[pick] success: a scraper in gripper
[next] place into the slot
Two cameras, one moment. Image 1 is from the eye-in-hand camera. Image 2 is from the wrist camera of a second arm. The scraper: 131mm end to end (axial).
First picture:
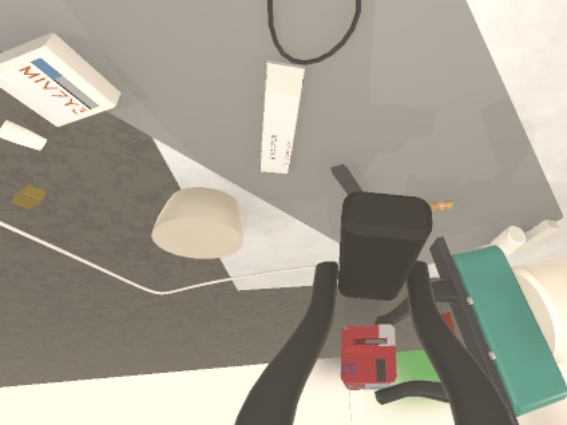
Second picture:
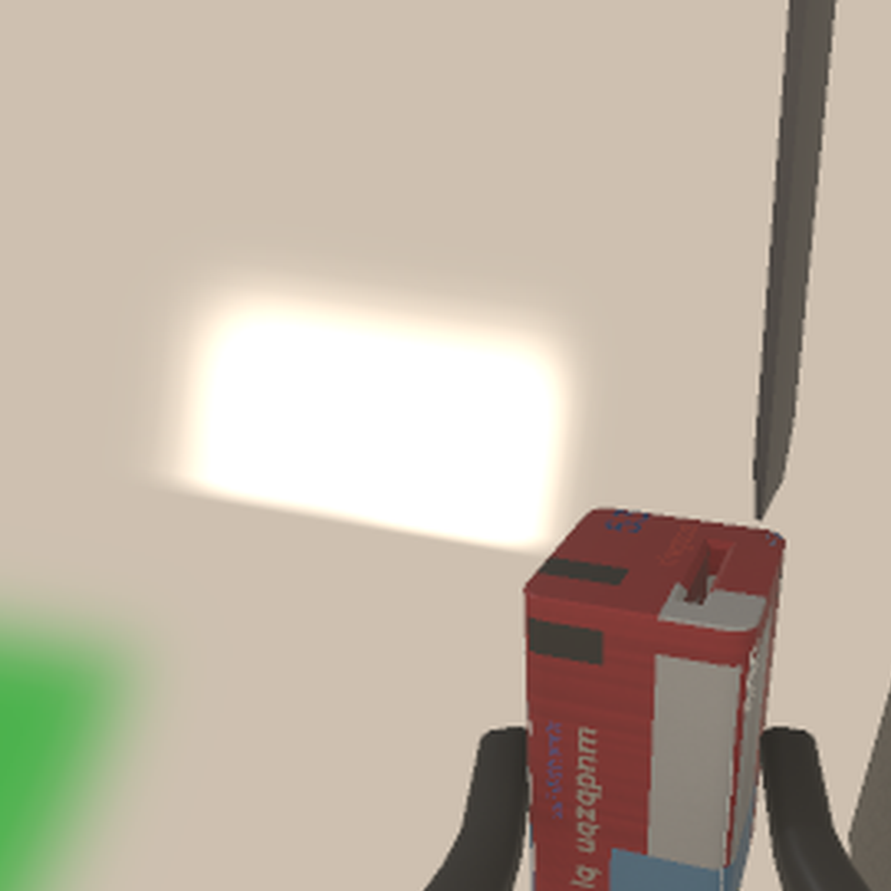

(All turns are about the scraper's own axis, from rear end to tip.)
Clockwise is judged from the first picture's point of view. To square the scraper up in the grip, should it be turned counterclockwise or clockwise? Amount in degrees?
4.0° counterclockwise
